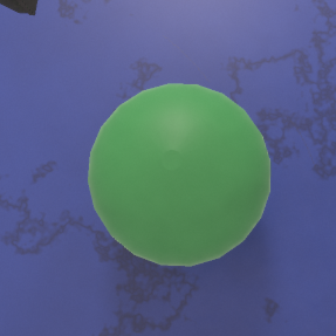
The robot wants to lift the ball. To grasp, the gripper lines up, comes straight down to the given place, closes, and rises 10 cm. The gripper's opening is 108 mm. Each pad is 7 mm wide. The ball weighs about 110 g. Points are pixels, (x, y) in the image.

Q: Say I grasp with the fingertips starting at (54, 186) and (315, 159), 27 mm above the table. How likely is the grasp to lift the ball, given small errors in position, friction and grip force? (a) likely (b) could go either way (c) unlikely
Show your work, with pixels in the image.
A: Way in: clear.
The fingers overlap it by 43 mm from their tips.
Width at the pads: 70 mm
Once gripped, the pads press on it head-on.
Weight: about 110 g
Center of mass: (181, 174), 1 mm horizontally from the middle of where it's gripped
The pads can hold that.
Answer: a
